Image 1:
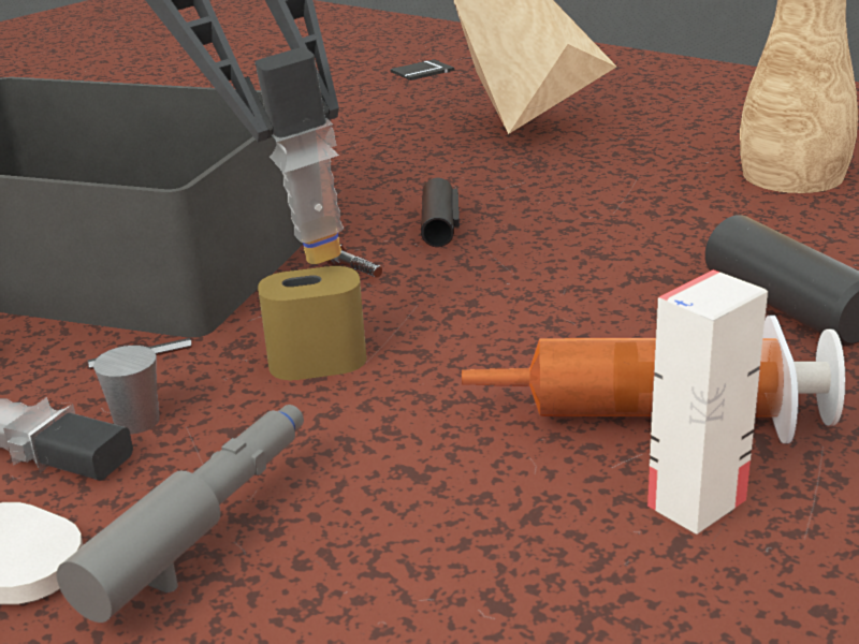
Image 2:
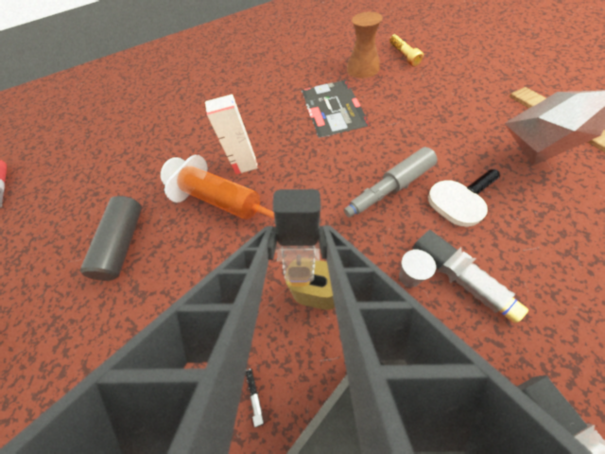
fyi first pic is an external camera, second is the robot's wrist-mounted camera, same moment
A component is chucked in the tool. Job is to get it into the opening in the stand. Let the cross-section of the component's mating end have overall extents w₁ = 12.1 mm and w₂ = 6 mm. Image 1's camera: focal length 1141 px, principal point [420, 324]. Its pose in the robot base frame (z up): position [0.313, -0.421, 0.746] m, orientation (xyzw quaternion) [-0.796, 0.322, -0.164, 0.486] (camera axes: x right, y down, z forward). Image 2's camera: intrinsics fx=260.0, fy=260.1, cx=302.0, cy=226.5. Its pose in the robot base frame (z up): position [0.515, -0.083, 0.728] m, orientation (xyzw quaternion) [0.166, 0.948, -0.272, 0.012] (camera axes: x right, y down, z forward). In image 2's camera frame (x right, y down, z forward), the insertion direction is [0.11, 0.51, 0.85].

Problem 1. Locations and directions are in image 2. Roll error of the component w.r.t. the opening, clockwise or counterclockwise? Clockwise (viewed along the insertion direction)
counterclockwise

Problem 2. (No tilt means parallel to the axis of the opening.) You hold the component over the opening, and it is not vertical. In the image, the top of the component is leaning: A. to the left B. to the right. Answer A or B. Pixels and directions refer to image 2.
B

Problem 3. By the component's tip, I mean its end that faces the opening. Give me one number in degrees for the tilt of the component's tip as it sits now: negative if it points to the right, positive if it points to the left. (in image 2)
+7°

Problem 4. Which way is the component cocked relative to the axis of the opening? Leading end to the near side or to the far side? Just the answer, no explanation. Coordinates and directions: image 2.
near side

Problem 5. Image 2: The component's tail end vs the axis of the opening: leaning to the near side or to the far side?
far side

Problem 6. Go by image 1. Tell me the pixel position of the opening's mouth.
[301, 281]

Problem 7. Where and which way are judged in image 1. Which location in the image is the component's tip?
[324, 256]

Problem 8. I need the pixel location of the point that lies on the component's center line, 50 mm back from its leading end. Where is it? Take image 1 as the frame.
[296, 120]

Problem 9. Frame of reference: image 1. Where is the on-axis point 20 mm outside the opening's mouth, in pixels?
[295, 226]

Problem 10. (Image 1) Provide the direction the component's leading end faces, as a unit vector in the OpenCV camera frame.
[0.12, 0.81, 0.57]

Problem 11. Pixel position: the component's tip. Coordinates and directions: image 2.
[299, 281]

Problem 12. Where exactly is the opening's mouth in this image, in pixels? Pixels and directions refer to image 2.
[316, 280]

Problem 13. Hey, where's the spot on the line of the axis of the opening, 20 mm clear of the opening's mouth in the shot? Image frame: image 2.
[313, 267]

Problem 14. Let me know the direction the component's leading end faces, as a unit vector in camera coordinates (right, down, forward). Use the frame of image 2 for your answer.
[0.00, 0.58, 0.82]

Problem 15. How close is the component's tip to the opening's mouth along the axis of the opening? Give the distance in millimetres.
5.8 mm

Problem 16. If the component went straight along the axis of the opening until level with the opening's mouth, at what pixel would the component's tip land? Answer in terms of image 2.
[300, 284]

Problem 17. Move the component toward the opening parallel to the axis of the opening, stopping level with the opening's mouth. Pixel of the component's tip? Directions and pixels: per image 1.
[325, 272]

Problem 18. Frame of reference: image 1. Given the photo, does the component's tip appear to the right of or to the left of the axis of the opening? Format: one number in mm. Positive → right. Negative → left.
8.4

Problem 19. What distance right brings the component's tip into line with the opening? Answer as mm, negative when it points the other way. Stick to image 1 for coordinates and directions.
-8.4
